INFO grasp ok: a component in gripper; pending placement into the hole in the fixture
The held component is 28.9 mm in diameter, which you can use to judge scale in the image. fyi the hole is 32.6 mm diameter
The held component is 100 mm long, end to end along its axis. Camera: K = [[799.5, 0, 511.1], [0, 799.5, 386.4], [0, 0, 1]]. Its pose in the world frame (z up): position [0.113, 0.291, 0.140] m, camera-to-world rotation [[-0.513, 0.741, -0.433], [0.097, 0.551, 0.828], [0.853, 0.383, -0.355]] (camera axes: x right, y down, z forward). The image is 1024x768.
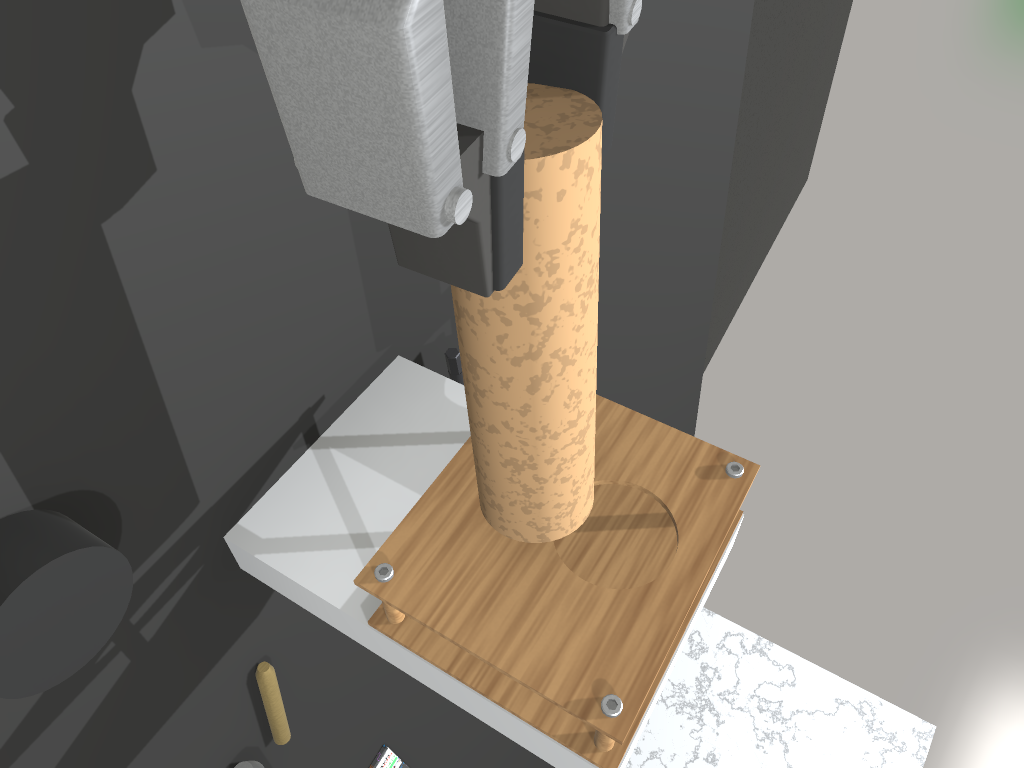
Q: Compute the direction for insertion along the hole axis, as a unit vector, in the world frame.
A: [0.16, 0.99, 0.00]

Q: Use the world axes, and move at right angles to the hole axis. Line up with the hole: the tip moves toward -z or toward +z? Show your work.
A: Move to the right ≈ 20.7 mm, along [-0.41, 0.06, 0.91]
Move away from the viewer ≈ -1.7 mm, along [-0.90, 0.14, -0.41]
z: 20.7 × 0.91 + -1.7 × -0.41 = 19.5 mm
=> +z

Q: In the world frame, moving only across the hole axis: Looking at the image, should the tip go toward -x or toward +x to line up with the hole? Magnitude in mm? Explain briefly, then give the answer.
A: Move to the right ≈ 20.7 mm, along [-0.41, 0.06, 0.91]
Move away from the viewer ≈ -1.7 mm, along [-0.90, 0.14, -0.41]
x: 20.7 × -0.41 + -1.7 × -0.9 = -7.0 mm
=> -x, 7.0 mm

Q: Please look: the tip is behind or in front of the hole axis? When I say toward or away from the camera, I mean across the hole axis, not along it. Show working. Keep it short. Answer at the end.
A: Tip at [536, 495], hole at [614, 531]
Gap along the axis ≈ 10.7 mm
Pushed straight in, it lands at [536, 518]
Its miss has a component of 5.6 px away from the viewer
Scale that way ≈ 3.3 px/mm
Offset = 5.6 / 3.3 = 1.7 mm
=> behind

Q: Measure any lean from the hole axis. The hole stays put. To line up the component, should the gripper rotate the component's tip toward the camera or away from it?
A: Rotate the tip 5° away from the camera.

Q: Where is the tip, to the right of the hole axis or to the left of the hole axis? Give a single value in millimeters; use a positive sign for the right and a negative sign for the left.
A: -20.7

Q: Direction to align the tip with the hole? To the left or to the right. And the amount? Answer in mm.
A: right, 20.7 mm

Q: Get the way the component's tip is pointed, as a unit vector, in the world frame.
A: [0.21, 0.97, 0.08]

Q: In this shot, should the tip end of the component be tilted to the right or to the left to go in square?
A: It should be tilted to the left.

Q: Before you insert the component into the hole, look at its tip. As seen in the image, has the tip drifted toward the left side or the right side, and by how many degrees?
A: The right side, 3 degrees
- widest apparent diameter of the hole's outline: 127 px
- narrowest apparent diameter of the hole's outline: 108 px
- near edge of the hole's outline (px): [612, 588]
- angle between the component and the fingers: 8°
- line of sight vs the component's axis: 39°
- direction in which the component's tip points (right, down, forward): [0.06, 0.73, 0.69]
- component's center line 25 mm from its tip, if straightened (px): [537, 434]
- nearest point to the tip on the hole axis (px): [618, 509]
